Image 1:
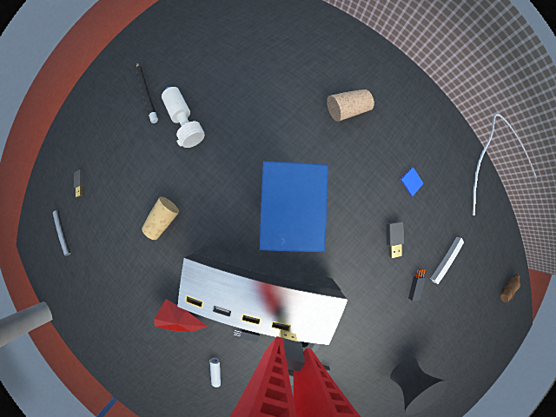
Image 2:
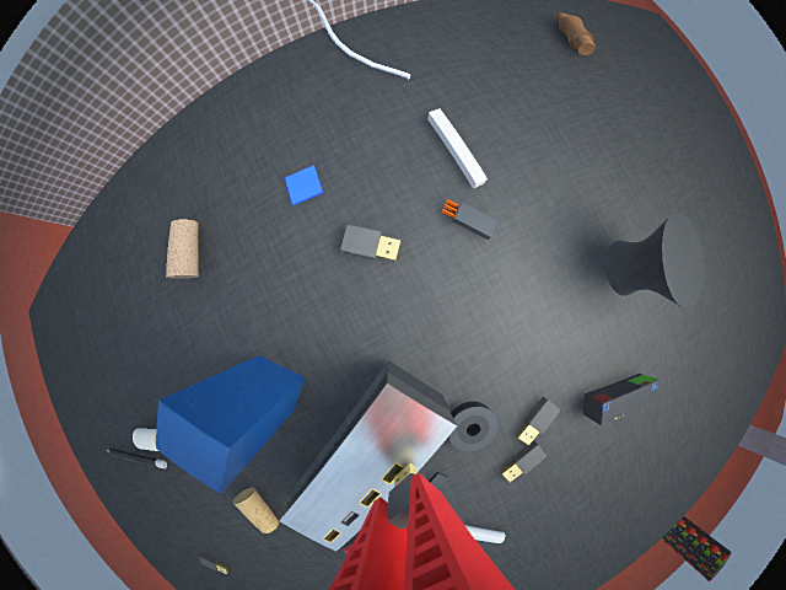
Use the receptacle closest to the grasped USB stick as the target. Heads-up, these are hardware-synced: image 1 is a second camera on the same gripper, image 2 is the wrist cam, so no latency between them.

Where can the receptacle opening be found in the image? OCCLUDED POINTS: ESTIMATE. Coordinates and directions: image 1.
[280, 326]

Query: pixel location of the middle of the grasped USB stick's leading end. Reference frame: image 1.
[287, 333]

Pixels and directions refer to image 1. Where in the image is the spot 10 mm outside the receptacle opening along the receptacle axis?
[280, 334]

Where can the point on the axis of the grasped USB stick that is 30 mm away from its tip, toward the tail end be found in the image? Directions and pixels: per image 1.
[289, 361]

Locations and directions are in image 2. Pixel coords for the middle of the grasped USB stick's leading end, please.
[405, 472]

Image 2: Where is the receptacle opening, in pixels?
[392, 473]

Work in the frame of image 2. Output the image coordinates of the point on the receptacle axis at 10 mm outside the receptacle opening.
[392, 485]

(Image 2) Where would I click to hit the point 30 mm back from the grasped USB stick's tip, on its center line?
[407, 511]

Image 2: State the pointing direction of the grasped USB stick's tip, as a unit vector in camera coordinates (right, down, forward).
[0.00, 0.00, 1.00]

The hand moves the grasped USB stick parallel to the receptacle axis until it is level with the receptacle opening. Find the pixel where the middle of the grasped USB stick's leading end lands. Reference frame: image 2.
[404, 469]

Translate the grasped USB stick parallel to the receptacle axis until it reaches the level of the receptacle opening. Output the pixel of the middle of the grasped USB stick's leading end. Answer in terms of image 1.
[287, 331]

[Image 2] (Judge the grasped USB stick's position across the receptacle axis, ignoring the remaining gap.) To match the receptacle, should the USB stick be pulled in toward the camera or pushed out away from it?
Pushed out

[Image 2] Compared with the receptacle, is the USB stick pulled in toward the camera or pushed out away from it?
Pulled in

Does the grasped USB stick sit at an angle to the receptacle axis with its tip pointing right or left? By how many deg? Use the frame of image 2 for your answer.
0 deg

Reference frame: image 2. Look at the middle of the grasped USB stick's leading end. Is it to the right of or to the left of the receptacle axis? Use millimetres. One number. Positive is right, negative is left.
+6

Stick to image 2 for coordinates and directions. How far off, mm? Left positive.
-6 mm

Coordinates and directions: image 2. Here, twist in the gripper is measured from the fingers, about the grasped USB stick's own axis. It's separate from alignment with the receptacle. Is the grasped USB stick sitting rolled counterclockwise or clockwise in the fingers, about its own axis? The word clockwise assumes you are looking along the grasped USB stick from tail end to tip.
counterclockwise

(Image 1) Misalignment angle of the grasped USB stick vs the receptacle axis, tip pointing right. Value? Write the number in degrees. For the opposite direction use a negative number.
0
